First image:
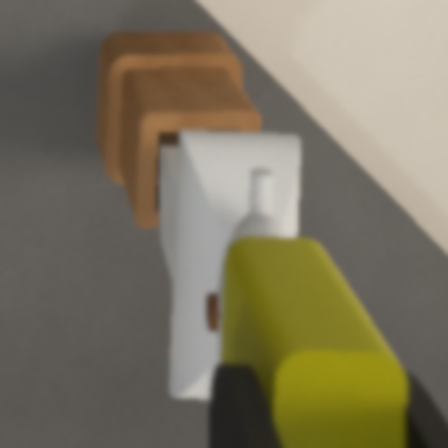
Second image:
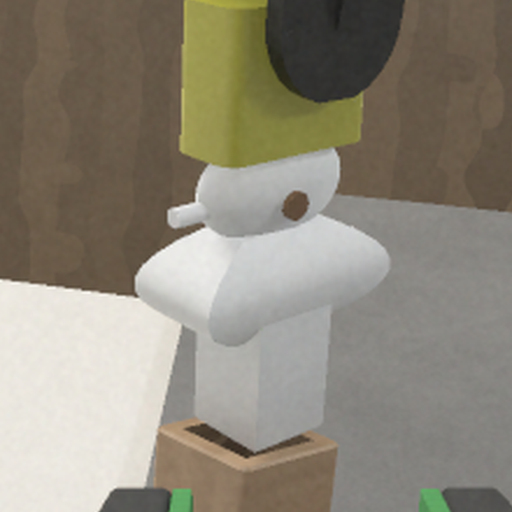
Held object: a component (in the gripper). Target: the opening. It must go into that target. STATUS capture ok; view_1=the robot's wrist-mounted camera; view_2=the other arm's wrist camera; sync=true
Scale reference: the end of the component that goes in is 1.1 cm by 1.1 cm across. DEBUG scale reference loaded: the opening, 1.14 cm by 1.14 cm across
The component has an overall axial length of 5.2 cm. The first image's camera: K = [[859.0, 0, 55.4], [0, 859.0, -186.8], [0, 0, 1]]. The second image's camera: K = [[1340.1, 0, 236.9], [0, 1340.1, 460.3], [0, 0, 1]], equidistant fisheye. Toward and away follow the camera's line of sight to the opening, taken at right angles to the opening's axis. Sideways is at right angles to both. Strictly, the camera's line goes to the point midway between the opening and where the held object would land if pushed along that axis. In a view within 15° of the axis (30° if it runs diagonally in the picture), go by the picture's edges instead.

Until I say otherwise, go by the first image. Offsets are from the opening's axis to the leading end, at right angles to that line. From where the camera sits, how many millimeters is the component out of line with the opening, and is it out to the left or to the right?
1 mm, to the left
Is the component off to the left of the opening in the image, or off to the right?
It's off to the left.
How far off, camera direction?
1 mm too far from the camera.
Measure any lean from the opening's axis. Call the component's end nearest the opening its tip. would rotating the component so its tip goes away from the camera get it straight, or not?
no
